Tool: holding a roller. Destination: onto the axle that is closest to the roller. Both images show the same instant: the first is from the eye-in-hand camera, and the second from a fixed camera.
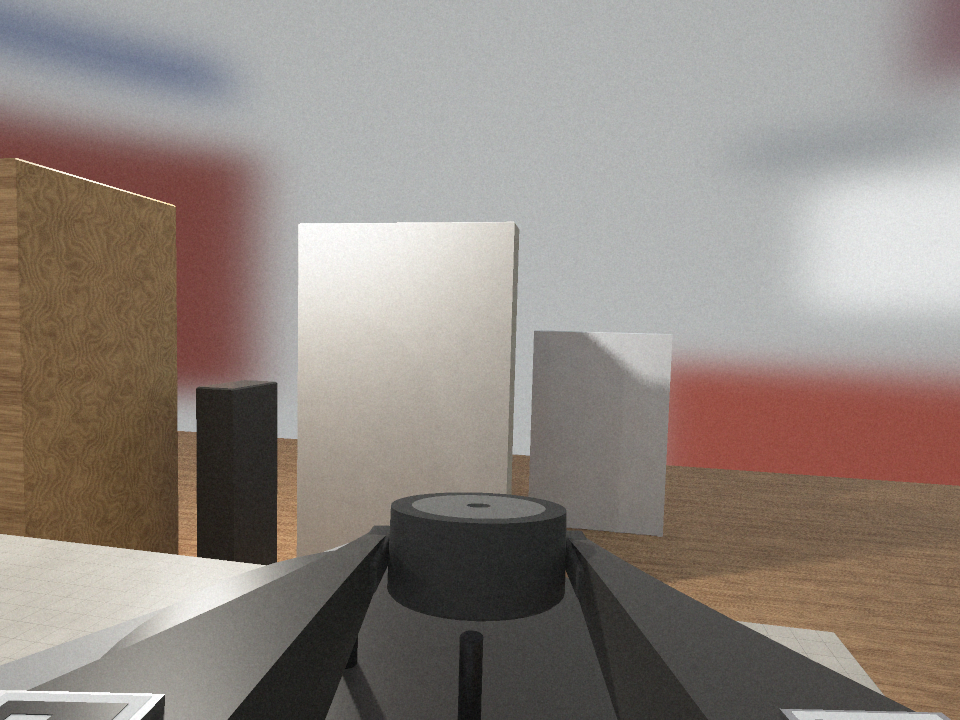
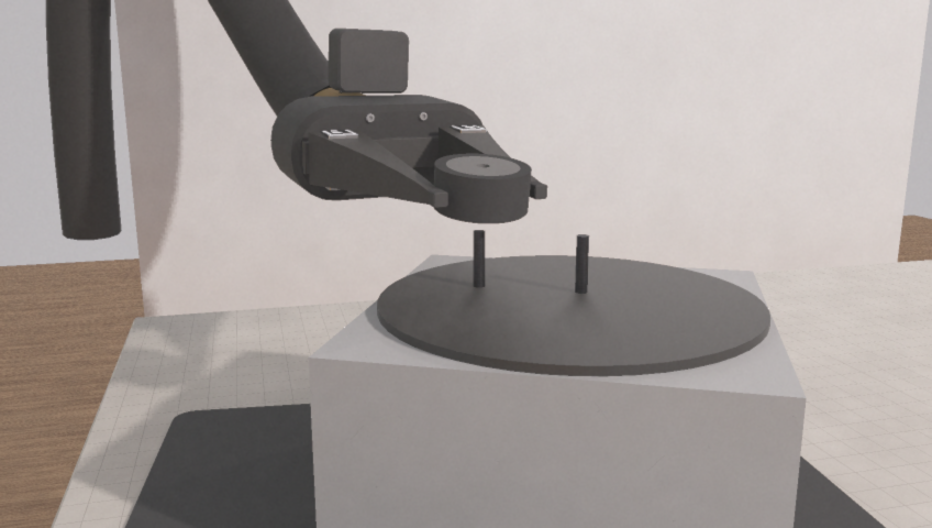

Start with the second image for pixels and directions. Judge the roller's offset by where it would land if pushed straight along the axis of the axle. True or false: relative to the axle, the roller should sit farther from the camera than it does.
True
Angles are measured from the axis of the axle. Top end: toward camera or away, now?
toward
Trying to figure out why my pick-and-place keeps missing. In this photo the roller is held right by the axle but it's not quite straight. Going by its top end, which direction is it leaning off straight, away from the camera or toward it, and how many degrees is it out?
Toward the camera, 8°
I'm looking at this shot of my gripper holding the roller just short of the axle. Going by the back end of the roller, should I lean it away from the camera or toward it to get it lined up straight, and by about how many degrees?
Away from the camera, 8°
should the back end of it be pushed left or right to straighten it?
left
